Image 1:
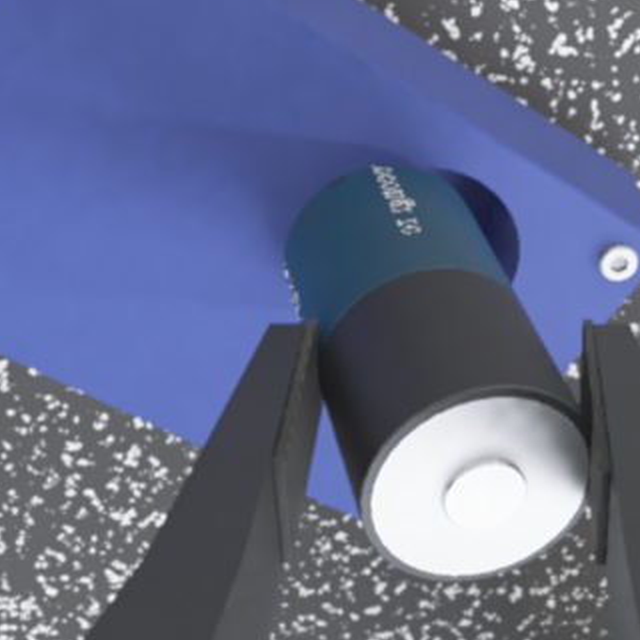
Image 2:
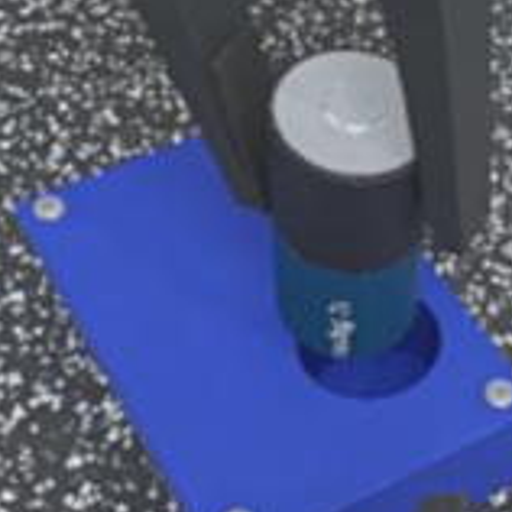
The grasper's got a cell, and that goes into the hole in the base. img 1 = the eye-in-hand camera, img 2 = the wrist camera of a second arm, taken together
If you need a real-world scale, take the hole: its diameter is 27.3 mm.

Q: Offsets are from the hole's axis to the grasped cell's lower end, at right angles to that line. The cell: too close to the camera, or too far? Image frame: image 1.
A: Too close

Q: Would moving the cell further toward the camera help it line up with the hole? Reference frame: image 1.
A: No

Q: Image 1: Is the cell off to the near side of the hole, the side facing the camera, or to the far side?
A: near

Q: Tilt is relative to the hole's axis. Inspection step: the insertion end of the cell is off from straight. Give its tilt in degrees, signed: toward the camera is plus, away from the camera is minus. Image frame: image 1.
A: 3°

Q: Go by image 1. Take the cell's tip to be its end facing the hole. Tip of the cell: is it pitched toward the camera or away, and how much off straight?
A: Toward, 3°

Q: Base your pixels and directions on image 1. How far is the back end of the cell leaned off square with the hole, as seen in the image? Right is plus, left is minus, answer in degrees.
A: 8°

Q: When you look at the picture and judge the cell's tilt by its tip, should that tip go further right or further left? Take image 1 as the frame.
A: The tip should go further right.

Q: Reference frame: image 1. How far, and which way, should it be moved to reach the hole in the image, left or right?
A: 5.5 mm right

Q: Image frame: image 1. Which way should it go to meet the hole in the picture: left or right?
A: Right
